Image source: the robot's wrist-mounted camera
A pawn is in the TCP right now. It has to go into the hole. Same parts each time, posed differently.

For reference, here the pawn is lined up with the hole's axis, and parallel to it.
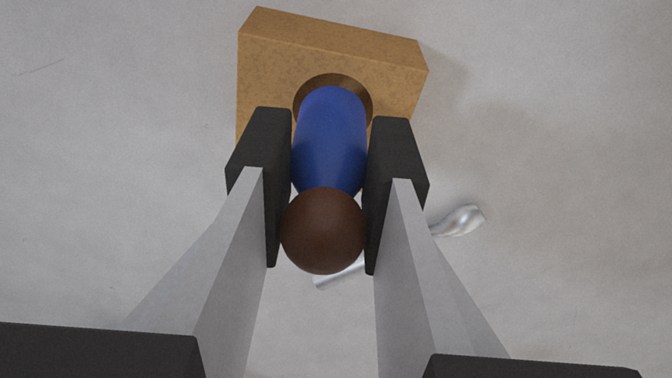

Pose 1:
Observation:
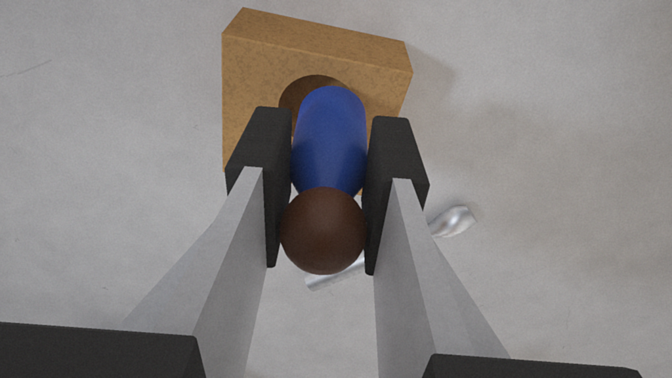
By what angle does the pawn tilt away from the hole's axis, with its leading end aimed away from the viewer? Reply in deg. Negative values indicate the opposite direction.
0
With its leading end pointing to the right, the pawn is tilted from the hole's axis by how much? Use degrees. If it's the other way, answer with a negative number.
0
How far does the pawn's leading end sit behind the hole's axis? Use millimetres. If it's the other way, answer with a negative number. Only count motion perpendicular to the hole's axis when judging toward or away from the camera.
-0.8
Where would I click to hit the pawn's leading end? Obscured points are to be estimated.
[332, 115]

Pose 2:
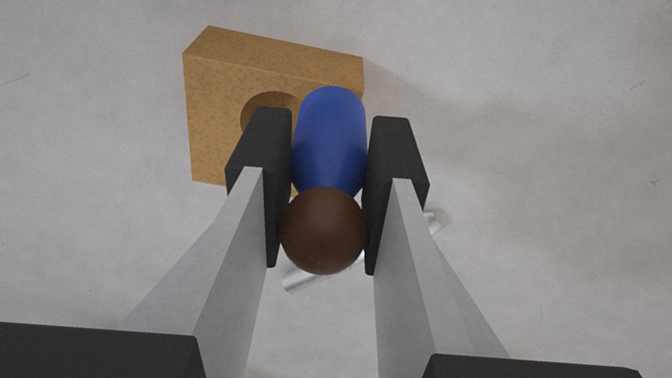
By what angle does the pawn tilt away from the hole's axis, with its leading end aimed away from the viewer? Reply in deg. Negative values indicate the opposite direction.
0
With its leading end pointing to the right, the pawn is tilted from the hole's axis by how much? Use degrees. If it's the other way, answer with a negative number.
0
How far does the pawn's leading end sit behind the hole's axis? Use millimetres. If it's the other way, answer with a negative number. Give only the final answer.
-10.2
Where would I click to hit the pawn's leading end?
[332, 116]
